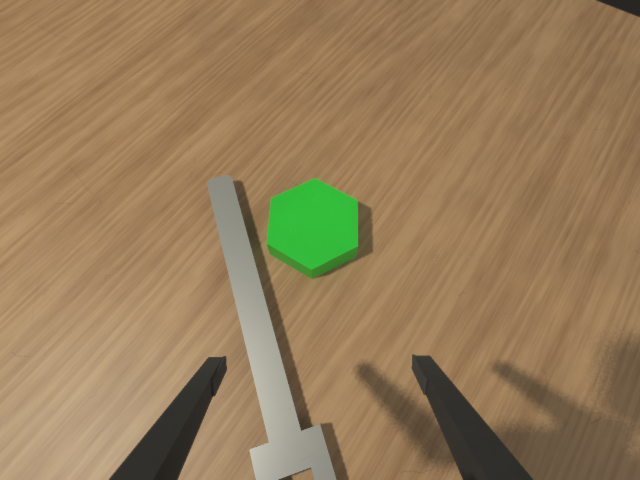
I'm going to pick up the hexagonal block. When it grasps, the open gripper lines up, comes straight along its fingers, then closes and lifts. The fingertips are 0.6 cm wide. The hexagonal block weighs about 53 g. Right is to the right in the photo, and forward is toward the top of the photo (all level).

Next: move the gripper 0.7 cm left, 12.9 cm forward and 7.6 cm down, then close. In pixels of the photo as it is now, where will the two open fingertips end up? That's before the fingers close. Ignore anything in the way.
(258, 185) and (360, 184)

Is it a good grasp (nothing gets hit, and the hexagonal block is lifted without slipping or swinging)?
No

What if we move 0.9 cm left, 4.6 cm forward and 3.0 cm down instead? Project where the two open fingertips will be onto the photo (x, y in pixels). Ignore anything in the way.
(229, 275) and (371, 275)
